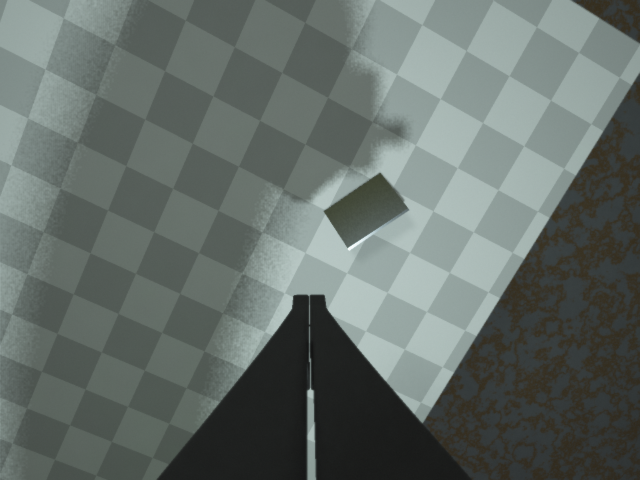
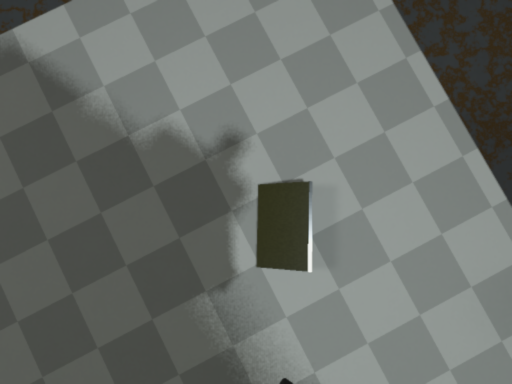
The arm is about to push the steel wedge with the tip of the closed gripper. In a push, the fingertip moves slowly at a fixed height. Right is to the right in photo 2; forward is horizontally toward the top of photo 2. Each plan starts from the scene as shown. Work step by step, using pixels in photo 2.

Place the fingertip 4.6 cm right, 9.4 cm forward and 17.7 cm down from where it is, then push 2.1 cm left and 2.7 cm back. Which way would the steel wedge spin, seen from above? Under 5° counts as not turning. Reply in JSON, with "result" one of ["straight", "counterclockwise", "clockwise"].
Center of mass: (289, 226)
Path: (333, 168) to (303, 205)
Looking along the push, its line passes 0.1 cm right of the center of mass.
The fingertip meets that side 53° from head-on, so it slides along it, and the force ends up right of the center of mass.
That turns it counterclockwise.
Answer: {"result": "counterclockwise"}

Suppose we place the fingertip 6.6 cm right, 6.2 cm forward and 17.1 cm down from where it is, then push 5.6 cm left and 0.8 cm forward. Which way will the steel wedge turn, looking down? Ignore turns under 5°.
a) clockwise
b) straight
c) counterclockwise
Center of mass: (289, 226)
Path: (364, 211) to (284, 200)
Looking along the push, its line passes 1.7 cm right of the center of mass.
Pushing on the right turns it counterclockwise.
Answer: c

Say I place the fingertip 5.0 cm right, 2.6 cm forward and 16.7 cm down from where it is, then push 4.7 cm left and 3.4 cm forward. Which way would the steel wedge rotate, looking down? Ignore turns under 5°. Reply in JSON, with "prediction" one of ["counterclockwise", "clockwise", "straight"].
Center of mass: (289, 226)
Path: (344, 264) to (274, 214)
The line of the push goes through the center of mass.
The fingertip meets that side 34° from head-on, so it slides along it, and the force ends up left of the center of mass.
That turns it clockwise.
Answer: {"prediction": "clockwise"}
